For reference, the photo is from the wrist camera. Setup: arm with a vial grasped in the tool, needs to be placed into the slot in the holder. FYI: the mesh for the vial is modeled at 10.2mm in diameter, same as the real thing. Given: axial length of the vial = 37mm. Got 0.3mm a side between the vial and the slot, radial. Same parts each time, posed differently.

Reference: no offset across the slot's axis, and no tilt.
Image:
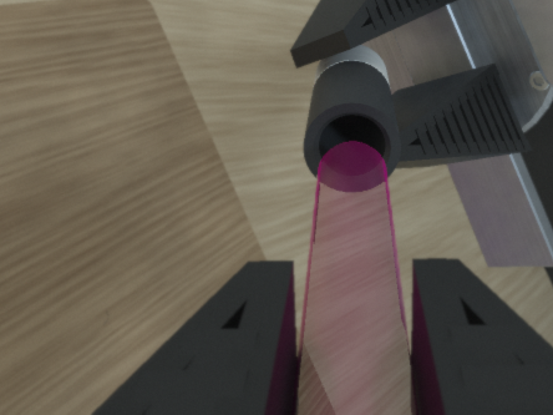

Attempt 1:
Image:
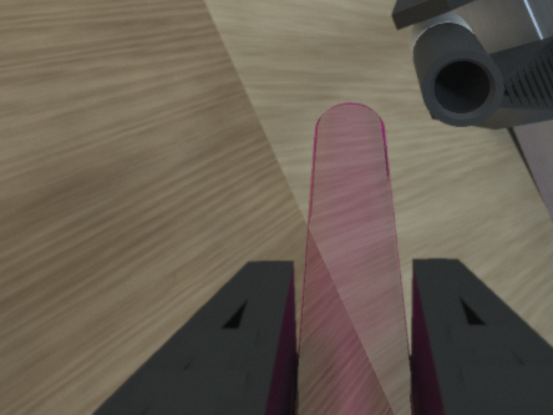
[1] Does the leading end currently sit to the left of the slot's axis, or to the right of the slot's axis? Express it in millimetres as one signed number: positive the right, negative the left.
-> -20
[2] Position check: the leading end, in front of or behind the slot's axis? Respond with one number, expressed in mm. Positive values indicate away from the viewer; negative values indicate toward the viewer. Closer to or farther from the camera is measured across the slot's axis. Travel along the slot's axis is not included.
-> -8
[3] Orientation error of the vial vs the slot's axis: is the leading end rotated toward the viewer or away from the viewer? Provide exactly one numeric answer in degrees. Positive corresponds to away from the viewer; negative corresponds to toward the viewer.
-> -14
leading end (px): [349, 127]
